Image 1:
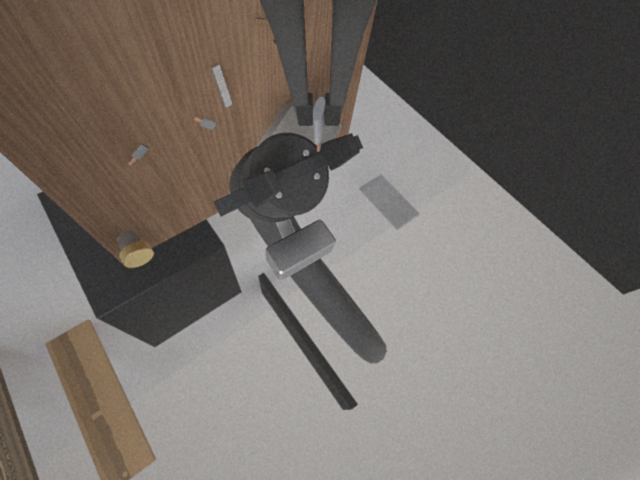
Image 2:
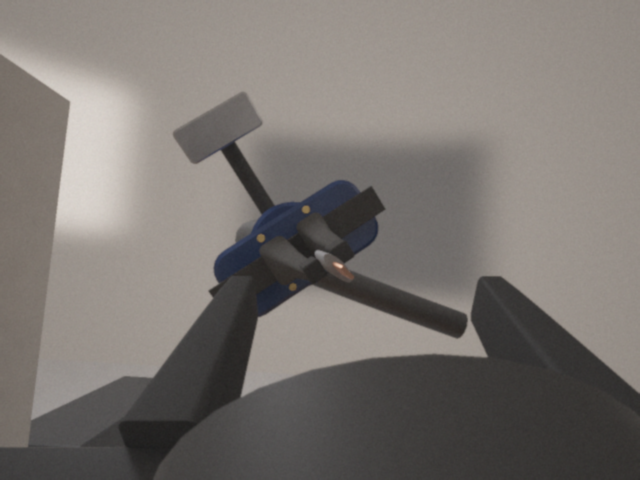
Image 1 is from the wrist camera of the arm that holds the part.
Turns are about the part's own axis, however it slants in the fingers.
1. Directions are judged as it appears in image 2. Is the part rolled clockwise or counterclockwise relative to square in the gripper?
counterclockwise

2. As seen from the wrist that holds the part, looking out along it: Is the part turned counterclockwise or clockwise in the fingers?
clockwise

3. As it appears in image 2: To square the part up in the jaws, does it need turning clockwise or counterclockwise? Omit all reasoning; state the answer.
clockwise
